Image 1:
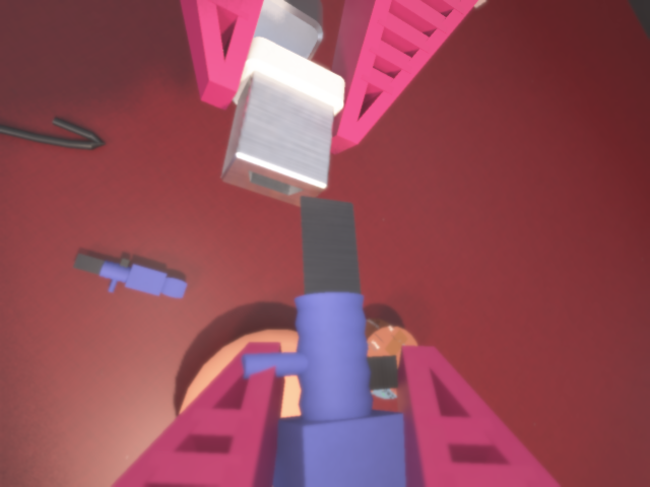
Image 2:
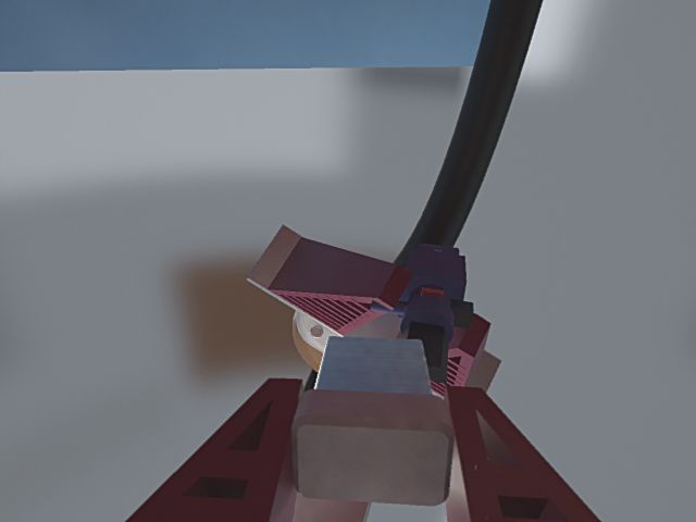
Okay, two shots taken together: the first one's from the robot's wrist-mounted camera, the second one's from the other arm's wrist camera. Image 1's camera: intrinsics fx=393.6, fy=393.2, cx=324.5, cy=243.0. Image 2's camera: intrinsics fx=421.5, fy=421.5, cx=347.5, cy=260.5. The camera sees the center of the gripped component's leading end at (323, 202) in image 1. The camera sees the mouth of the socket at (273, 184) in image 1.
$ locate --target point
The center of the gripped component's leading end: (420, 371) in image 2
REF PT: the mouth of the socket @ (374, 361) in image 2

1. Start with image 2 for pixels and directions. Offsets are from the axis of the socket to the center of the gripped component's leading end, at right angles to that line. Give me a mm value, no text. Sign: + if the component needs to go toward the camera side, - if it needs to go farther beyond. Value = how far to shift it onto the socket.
3.6
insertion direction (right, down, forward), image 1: [0.08, -0.92, 0.39]
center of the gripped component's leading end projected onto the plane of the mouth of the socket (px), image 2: (421, 377)
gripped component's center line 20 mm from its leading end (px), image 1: (331, 322)
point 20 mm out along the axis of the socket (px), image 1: (255, 300)
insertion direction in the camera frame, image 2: [-0.07, 0.29, -0.95]
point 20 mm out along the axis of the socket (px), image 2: (375, 313)
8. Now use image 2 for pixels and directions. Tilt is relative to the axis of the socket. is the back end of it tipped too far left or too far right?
right
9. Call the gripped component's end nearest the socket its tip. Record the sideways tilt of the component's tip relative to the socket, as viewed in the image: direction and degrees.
Left, 10°
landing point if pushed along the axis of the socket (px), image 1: (324, 193)
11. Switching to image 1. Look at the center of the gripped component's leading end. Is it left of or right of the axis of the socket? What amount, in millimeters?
8.6 mm right
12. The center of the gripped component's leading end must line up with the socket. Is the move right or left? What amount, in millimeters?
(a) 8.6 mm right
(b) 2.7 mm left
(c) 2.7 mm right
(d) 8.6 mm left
d
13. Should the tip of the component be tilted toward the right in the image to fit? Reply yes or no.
yes
